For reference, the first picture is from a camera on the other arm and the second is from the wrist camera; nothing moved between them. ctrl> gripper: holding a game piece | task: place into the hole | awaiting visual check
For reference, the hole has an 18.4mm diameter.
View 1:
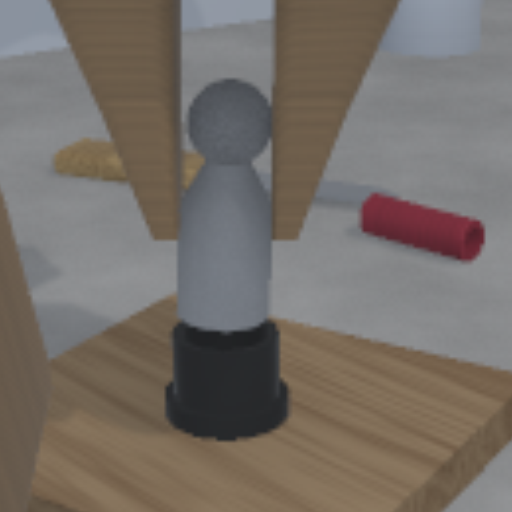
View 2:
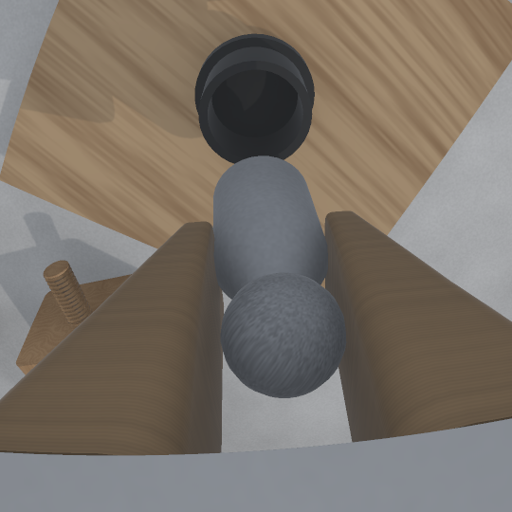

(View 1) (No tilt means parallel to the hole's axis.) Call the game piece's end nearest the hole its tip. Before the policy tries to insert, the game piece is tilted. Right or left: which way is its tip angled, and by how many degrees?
Left, 3 degrees

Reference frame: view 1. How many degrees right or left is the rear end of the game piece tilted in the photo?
3° right.

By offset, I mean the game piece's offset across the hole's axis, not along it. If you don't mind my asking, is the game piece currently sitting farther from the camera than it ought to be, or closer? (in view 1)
closer

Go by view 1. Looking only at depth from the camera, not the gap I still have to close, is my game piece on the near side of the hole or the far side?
It's on the near side.

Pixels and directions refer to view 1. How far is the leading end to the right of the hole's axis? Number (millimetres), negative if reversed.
-0.5

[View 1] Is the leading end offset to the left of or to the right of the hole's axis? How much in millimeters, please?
Left, 0.5 mm
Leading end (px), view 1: (222, 314)
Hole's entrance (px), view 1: (225, 331)
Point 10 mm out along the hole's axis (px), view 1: (224, 285)
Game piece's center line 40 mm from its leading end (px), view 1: (230, 112)
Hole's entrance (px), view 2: (255, 115)
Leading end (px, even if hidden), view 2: (261, 199)
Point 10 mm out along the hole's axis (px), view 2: (255, 133)
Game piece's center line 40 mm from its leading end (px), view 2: (285, 346)
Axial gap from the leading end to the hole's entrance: 9.3 mm
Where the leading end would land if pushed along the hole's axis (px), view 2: (260, 178)
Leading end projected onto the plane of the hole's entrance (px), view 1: (223, 358)
